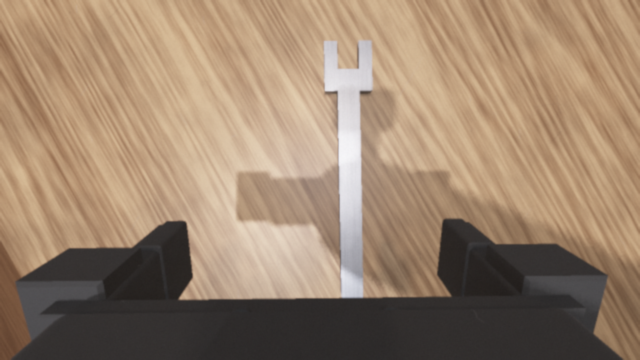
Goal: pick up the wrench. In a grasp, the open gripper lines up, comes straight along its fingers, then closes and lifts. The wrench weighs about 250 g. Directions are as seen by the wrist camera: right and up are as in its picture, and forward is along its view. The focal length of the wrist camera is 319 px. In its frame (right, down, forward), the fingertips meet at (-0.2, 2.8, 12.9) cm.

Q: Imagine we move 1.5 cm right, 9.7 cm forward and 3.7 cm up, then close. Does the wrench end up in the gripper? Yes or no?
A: No
